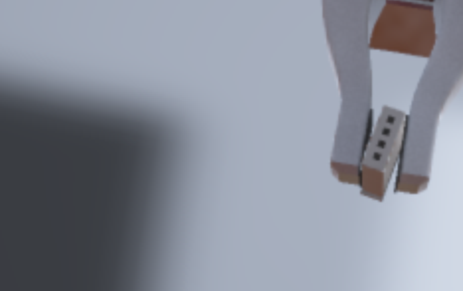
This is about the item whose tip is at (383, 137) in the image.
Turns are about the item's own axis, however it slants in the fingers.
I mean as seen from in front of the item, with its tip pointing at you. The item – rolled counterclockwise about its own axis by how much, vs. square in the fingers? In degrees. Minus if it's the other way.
-11
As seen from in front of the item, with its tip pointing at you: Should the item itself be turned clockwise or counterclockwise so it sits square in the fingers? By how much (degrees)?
11° counterclockwise
